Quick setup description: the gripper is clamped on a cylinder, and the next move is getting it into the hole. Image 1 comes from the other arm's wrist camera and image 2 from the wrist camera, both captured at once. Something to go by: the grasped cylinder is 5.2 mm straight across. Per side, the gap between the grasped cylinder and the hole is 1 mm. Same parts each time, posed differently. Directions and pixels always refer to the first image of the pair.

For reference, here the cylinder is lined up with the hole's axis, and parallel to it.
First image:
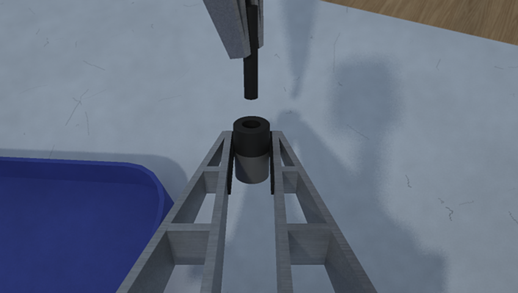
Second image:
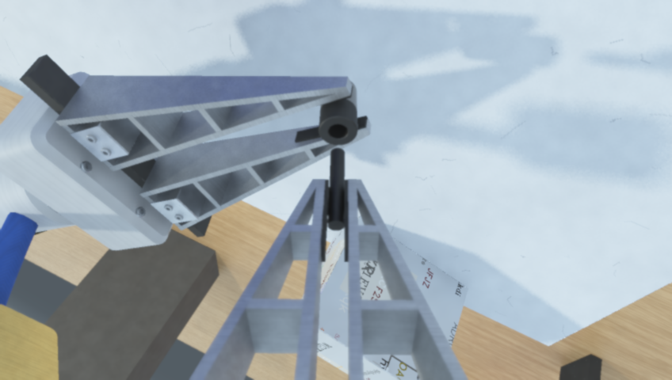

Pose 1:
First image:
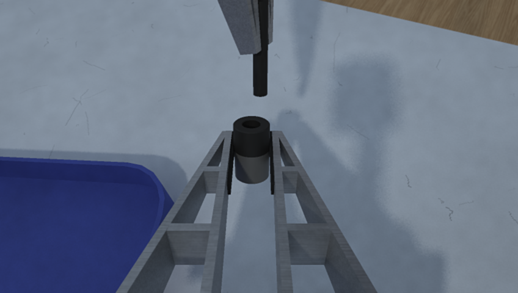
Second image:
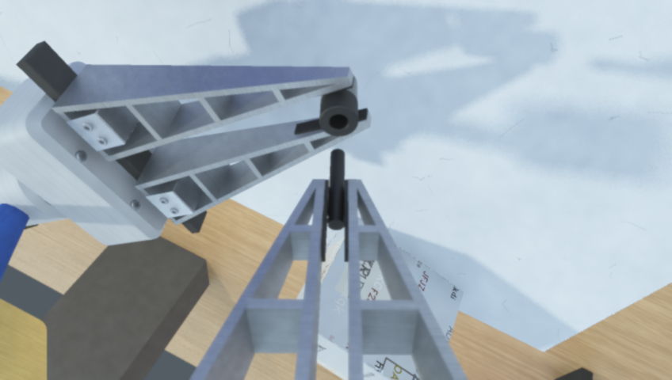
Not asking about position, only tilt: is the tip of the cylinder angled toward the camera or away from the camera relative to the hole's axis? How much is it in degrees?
0 deg
